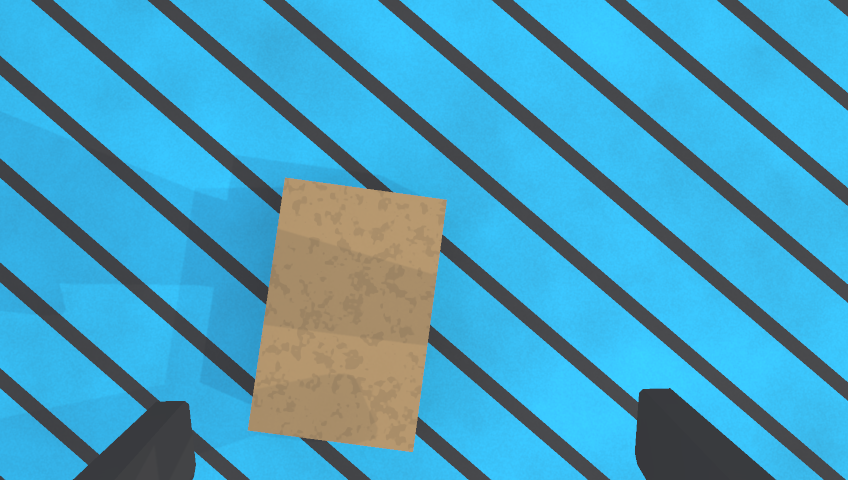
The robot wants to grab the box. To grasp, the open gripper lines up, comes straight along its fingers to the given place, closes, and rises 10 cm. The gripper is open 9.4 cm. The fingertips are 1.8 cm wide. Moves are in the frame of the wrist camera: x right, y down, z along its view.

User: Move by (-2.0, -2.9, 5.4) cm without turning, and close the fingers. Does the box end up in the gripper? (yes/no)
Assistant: yes

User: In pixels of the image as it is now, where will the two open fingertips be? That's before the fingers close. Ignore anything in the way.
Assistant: (199, 277) and (507, 271)
